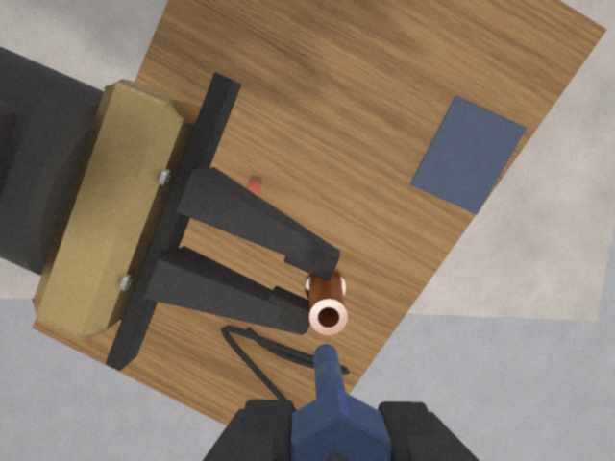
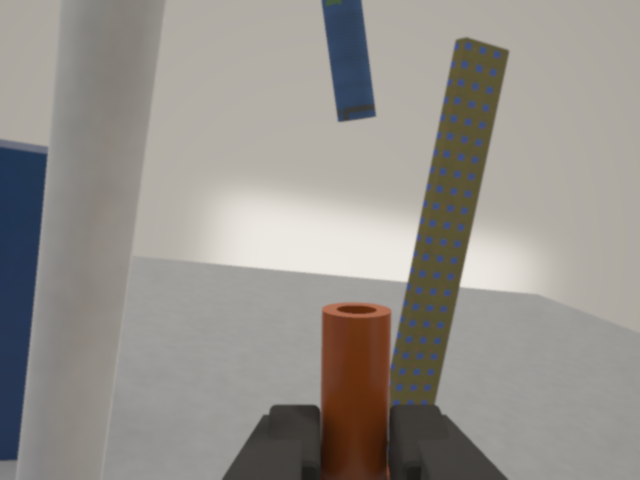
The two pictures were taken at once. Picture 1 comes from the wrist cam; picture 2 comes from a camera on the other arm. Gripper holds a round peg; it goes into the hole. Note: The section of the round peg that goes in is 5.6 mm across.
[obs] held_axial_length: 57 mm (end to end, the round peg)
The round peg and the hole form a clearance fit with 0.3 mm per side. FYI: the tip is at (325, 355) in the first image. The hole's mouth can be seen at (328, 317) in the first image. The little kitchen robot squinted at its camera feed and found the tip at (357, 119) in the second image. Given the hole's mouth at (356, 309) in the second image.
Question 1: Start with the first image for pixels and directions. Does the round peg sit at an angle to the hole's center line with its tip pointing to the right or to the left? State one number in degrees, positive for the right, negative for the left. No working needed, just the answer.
-1.1
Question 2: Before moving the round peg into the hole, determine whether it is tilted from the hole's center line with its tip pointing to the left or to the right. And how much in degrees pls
1.1° left
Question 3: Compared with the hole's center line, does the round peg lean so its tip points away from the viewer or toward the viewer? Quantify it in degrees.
9.7° away
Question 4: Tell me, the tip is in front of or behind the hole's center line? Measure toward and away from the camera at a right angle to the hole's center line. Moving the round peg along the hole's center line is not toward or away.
In front
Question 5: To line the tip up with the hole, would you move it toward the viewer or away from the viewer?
Away
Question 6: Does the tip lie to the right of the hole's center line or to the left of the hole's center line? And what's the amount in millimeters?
1.6 mm left
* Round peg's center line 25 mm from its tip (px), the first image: (330, 390)
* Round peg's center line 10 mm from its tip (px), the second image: (347, 48)
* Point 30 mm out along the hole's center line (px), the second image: (360, 111)
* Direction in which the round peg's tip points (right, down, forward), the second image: [0.14, 0.98, 0.16]
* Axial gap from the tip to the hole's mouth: 28.7 mm
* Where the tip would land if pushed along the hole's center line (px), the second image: (353, 312)
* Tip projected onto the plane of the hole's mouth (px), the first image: (322, 312)
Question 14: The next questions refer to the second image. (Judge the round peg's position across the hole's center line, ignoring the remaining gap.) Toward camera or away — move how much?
2.2 mm away from the camera.
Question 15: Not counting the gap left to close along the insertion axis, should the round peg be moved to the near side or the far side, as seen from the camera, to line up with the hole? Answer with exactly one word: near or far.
far
